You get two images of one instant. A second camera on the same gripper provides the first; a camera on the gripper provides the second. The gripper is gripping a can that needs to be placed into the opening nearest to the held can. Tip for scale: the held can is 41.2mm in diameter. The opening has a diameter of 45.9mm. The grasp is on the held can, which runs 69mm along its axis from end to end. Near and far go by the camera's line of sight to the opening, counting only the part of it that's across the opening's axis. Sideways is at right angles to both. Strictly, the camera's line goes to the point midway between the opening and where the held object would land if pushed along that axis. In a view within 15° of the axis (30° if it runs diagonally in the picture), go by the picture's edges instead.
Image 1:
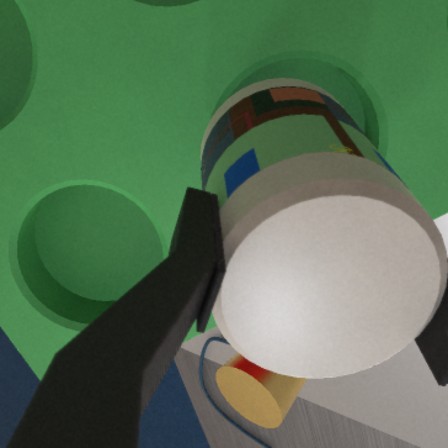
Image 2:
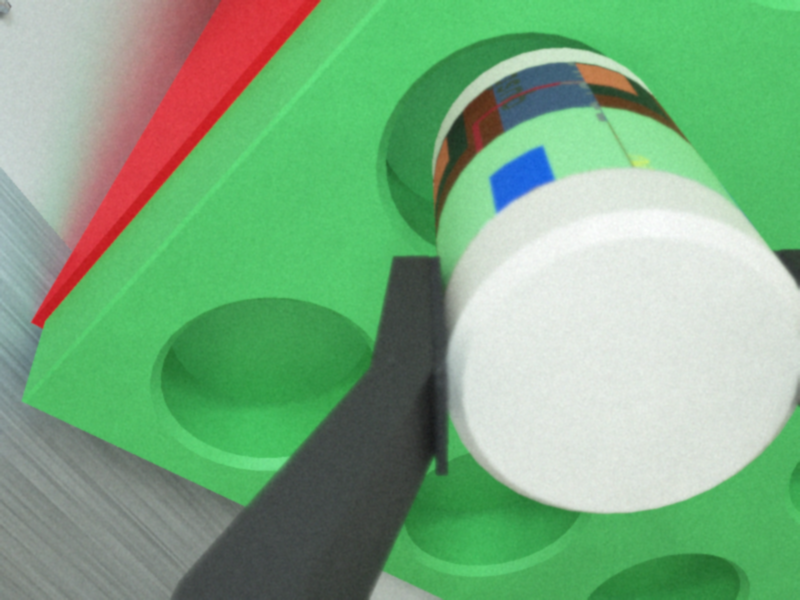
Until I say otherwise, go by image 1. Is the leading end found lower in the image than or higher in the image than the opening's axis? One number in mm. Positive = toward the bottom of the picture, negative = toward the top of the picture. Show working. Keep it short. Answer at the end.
Leading end at [276, 152], opening at [296, 144]
Gap along the axis ≈ 5.1 mm
Pushed straight in, it lands at [274, 149]
Its miss has a component of 5.1 px toward the bottom of the picture
Scale that way ≈ 3.6 px/mm
Offset = 5.1 / 3.6 = 1.4 mm
Answer: 1.4

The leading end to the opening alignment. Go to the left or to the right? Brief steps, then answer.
Leading end at [276, 152], opening at [296, 144]
Gap along the axis ≈ 5.1 mm
Pushed straight in, it lands at [274, 149]
Its miss has a component of 21.3 px to the left
Scale that way ≈ 3.62 px/mm
Offset = 21.3 / 3.62 = 5.9 mm
Answer: right

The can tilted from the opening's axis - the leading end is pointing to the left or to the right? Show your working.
Leading end at [276, 152]
50 mm back along its center line: [309, 242]
If it were straight, that would be at [294, 200]
The difference has a component of 18.3 px to the right
At about 5.17 px/mm, that's 18.3 / 5.17 = 3.5 mm
Its rear end leans asin(3.5 / 50) = 4° that way, so its leading end points to the left
Answer: left

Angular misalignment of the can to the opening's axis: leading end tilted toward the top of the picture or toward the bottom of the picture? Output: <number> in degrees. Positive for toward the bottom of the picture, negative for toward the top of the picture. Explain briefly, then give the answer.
Leading end at [276, 152]
50 mm back along its center line: [309, 242]
If it were straight, that would be at [294, 200]
The difference has a component of 42.9 px toward the bottom of the picture
At about 4.92 px/mm, that's 42.9 / 4.92 = 8.7 mm
Its rear end leans asin(8.7 / 50) = 10° that way, so its leading end points toward the top of the picture
Answer: -10
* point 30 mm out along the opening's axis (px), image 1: [309, 166]
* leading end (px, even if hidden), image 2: [549, 162]
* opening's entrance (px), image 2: [512, 164]
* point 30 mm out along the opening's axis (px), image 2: [551, 260]
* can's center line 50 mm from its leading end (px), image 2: [599, 303]
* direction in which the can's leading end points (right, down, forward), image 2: [0.01, -0.49, 0.87]
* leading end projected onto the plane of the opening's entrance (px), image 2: [542, 148]

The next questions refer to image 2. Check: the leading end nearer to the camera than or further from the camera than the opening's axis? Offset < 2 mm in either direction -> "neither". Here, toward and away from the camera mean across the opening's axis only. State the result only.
neither
